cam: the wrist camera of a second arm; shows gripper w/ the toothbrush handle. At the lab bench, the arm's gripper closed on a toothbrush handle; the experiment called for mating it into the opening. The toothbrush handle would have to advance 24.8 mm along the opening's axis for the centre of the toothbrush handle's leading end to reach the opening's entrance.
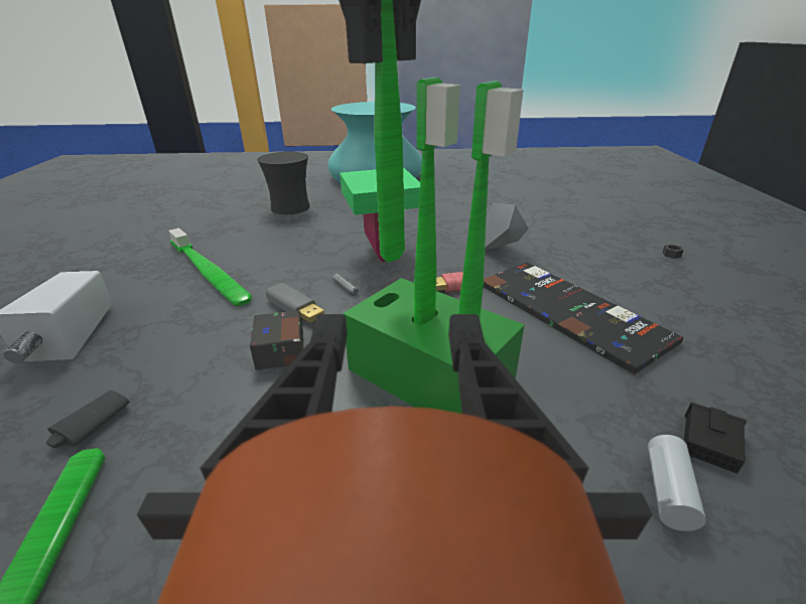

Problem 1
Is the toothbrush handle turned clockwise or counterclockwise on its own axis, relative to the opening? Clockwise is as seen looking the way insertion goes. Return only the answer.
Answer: clockwise

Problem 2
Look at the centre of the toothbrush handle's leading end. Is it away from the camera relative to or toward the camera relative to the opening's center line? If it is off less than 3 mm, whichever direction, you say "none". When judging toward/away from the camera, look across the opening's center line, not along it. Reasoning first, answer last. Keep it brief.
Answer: Lower end at [393, 259], opening at [386, 299]
Gap along the axis ≈ 24.8 mm
Pushed straight in, it lands at [394, 300]
Its miss has a component of 0.4 px toward the camera
Scale that way ≈ 0.96 px/mm
Offset = 0.4 / 0.96 = 0.4 mm
Final answer: none
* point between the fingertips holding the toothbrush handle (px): [383, 61]
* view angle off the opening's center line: 59°
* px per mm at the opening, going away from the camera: 1.0
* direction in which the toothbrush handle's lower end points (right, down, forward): [0.02, 0.85, 0.53]
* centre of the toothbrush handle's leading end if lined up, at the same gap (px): [385, 258]
